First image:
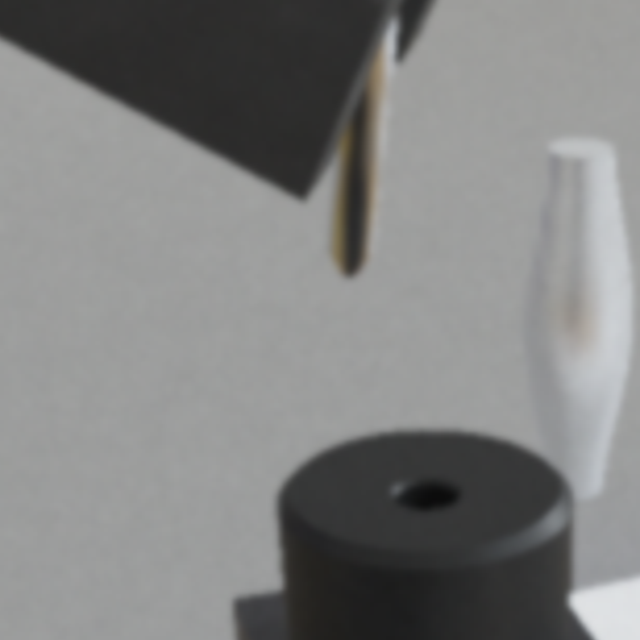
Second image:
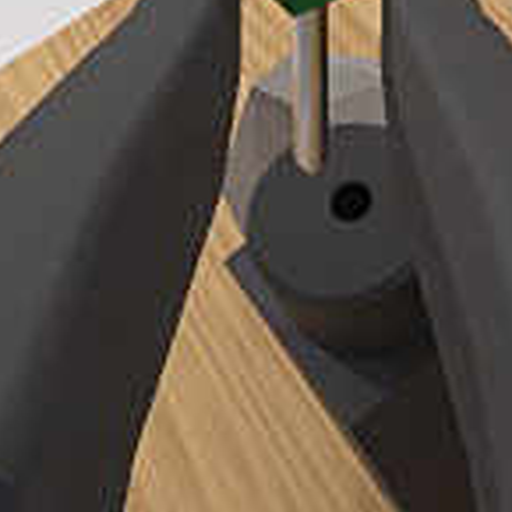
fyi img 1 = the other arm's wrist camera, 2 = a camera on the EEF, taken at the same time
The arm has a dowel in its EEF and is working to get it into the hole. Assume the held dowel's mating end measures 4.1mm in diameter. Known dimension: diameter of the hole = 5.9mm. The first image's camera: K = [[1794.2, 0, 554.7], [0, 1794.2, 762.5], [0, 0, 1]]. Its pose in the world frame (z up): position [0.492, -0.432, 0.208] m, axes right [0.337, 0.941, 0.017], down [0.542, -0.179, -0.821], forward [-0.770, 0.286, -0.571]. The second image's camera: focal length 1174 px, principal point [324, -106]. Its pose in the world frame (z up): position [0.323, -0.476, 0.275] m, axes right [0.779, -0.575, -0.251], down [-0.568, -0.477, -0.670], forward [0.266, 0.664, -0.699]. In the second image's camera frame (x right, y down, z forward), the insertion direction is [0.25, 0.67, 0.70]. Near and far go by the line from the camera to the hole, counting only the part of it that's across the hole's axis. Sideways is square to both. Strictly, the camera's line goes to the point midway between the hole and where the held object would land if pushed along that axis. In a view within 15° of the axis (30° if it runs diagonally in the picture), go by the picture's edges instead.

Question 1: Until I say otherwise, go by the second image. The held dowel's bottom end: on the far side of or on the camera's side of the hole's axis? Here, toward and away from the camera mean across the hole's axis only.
Camera's side
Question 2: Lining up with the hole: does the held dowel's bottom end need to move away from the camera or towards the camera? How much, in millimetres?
6 mm away
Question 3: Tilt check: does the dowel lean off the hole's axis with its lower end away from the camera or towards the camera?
Towards
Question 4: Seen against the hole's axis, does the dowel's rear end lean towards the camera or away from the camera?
Away
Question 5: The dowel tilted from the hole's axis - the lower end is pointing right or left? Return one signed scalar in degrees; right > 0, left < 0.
-18.2
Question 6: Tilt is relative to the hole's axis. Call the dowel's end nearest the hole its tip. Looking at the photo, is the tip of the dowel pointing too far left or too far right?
It's pointing too far left.
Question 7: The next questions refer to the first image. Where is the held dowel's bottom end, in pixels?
[348, 269]
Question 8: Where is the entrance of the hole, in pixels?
[426, 494]
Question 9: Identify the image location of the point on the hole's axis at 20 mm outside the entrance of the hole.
[420, 285]
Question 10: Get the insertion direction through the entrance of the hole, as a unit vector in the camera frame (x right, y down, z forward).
[-0.02, 0.82, 0.57]
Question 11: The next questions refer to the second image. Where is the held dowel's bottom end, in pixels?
[311, 168]
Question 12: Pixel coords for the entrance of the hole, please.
[351, 200]
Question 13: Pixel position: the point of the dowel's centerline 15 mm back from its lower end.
[311, 75]
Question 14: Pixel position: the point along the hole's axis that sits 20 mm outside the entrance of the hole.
[313, 123]
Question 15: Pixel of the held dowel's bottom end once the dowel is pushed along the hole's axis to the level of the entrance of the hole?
[351, 246]
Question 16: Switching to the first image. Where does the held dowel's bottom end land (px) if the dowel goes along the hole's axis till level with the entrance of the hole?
[358, 483]
